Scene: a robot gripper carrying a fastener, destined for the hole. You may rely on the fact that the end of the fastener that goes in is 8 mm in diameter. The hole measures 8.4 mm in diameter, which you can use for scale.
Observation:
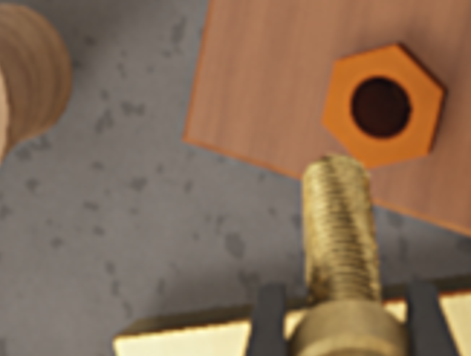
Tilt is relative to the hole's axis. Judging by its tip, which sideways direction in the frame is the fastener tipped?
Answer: Left
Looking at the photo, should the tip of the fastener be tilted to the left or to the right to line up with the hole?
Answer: To the right.
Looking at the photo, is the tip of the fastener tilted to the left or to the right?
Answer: To the left.
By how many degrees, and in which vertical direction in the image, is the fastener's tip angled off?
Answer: 22° up
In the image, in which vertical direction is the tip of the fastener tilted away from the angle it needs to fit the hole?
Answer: Up
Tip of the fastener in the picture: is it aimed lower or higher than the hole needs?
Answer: higher
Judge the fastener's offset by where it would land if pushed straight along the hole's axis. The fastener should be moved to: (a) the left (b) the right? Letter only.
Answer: b
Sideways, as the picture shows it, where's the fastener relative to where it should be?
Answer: Too far left
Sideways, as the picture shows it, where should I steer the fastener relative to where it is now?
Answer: Further right
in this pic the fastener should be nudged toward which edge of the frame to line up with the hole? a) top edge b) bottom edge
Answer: a
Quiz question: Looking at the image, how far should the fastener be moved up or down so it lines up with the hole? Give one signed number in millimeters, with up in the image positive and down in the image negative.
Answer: +6 mm
